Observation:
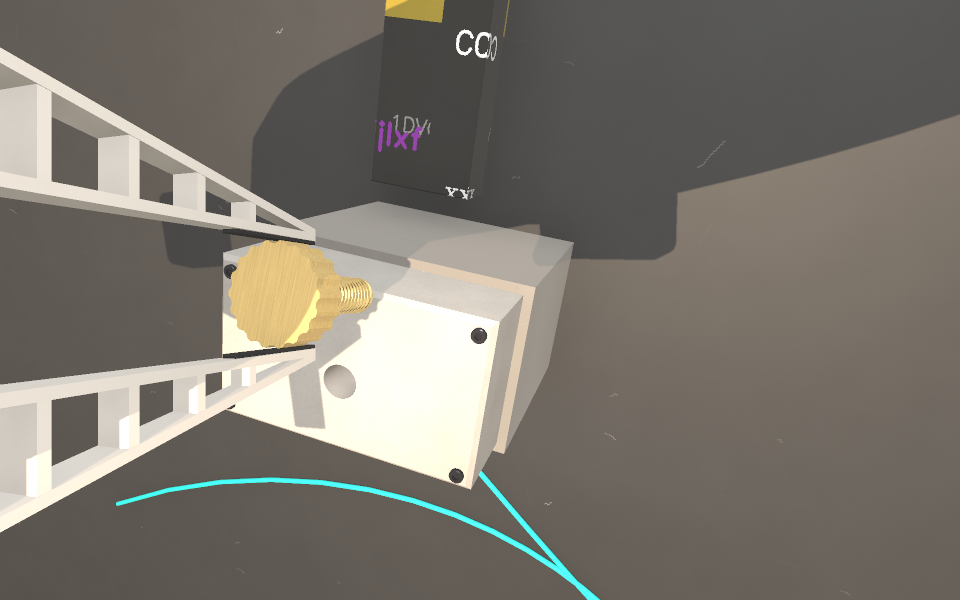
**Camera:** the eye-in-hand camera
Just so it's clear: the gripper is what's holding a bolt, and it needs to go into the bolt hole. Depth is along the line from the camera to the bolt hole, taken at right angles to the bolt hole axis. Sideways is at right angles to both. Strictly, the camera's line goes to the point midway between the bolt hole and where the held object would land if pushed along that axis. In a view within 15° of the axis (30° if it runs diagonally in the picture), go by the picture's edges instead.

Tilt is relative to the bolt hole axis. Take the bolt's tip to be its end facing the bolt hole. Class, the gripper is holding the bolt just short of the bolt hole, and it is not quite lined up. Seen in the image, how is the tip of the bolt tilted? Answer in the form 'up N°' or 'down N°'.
down 13°
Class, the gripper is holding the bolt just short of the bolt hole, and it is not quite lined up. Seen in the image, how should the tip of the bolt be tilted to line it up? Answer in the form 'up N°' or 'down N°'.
up 13°
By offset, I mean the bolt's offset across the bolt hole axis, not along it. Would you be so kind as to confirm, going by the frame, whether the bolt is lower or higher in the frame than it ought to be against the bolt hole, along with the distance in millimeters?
Higher, 21.7 mm
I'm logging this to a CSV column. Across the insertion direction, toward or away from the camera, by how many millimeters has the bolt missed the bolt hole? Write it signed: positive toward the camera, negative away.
29.4
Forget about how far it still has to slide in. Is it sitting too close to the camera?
Yes
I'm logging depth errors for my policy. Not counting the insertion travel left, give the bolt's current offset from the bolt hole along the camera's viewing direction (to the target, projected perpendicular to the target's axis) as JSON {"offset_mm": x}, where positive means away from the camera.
{"offset_mm": -29.4}
